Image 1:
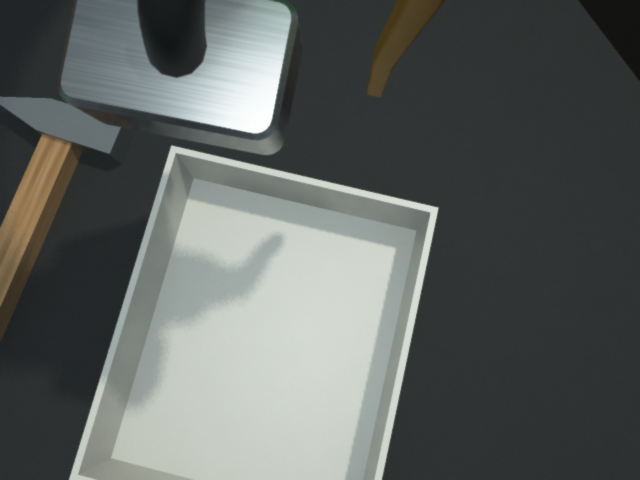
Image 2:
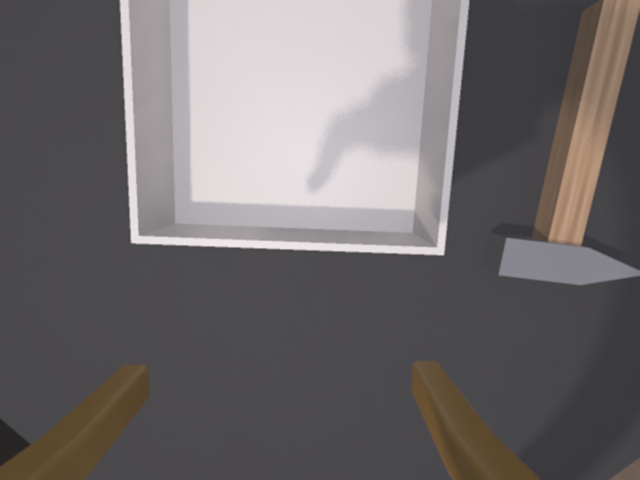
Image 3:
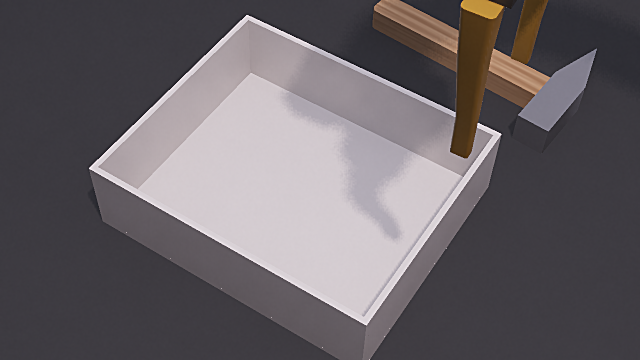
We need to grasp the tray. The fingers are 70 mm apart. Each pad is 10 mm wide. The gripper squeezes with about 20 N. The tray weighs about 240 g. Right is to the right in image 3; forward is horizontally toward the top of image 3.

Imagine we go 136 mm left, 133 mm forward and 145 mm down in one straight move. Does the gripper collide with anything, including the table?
Yes.
